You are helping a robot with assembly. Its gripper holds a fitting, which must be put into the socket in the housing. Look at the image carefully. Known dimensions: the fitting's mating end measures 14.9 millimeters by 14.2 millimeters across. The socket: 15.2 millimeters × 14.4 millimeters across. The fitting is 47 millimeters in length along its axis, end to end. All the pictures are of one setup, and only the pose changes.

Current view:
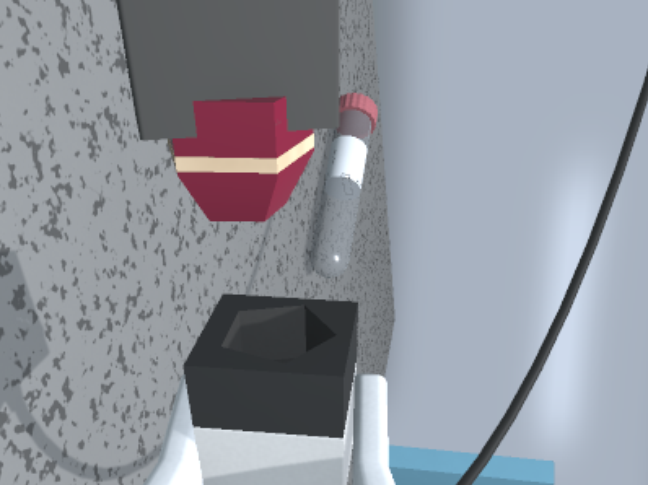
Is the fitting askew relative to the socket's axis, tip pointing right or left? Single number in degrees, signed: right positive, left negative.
0
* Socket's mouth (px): (277, 331)
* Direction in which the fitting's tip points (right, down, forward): [-0.02, 0.81, 0.59]

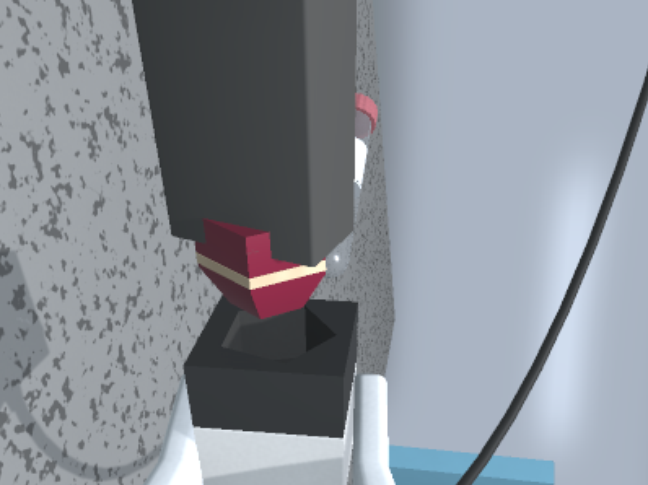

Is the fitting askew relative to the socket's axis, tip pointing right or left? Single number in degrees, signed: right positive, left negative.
+1
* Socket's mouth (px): (277, 331)
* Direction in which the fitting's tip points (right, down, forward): [-0.01, 0.79, 0.62]
